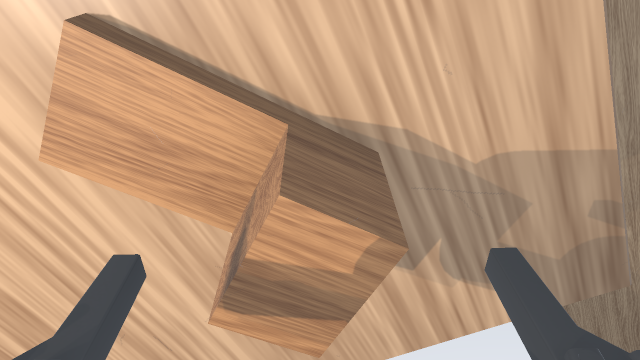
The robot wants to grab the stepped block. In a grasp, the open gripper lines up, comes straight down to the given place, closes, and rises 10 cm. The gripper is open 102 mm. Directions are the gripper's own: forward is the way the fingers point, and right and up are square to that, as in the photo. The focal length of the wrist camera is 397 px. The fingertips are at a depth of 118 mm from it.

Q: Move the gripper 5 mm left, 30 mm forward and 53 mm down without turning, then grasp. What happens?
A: It slips out as the fingers close.
